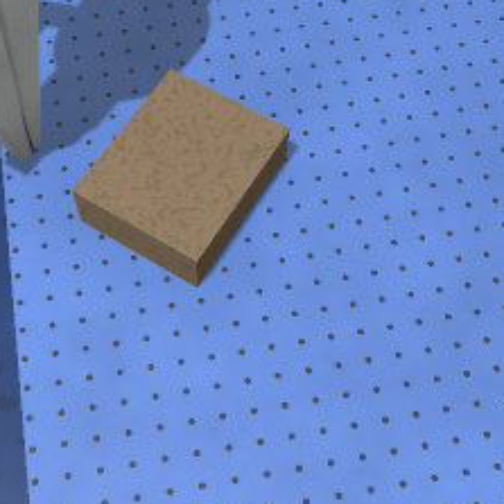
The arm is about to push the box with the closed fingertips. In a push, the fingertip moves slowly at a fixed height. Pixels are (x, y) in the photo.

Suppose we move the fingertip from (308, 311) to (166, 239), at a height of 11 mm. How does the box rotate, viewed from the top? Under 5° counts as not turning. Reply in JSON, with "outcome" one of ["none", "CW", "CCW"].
{"outcome": "CW"}
